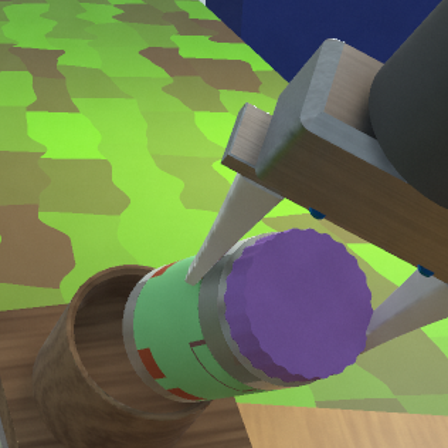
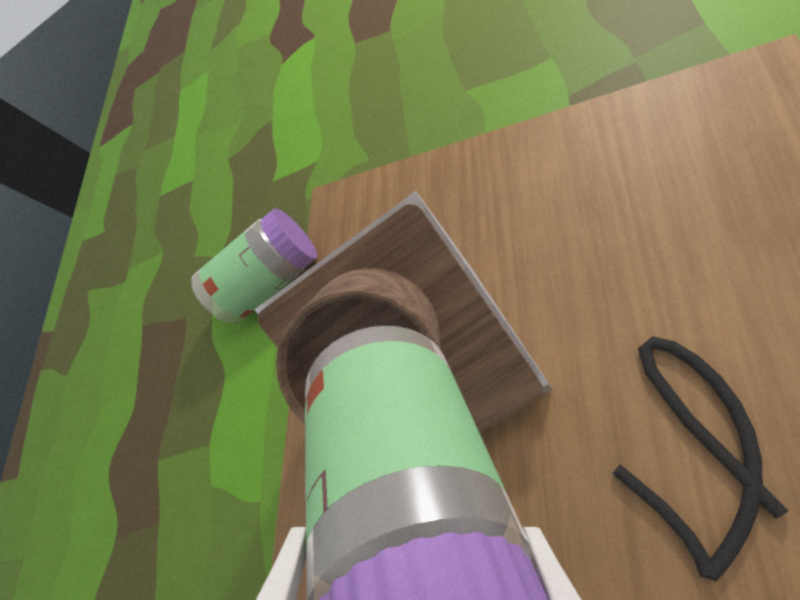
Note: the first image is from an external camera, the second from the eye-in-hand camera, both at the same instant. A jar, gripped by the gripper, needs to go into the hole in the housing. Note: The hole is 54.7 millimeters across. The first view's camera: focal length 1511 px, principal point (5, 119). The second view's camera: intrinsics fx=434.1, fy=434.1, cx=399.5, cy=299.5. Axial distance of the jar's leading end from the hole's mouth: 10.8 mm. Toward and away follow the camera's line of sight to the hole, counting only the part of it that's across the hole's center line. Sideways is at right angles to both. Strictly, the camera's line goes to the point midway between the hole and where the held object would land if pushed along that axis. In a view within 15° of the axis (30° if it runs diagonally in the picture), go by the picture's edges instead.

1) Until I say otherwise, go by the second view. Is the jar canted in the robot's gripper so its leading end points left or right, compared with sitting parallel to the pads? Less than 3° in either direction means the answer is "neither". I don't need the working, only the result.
left
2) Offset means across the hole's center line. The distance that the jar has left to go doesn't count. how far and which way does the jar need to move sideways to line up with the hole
7.6 mm left
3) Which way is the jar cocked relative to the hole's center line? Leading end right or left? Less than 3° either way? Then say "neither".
left
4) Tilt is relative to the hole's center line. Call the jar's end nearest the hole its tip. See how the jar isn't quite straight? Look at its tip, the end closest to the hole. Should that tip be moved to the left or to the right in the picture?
Right
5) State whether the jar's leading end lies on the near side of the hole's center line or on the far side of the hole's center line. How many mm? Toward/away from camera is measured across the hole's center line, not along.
3.7 mm to the near side
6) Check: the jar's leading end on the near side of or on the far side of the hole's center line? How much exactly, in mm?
3.7 mm to the near side
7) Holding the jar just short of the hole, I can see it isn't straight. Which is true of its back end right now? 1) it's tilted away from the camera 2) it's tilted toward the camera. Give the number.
1
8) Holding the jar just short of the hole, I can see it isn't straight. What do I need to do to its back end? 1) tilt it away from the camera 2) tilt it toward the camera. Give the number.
2
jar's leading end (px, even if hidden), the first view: (181, 333)
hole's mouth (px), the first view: (148, 339)
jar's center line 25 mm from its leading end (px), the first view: (217, 324)
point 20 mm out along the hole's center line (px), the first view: (168, 313)
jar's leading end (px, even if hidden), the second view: (377, 382)
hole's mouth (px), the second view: (358, 372)
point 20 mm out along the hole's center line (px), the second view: (348, 397)
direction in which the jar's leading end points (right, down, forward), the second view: [-0.19, -0.50, 0.85]
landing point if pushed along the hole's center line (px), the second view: (381, 369)
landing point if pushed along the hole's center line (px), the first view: (170, 346)
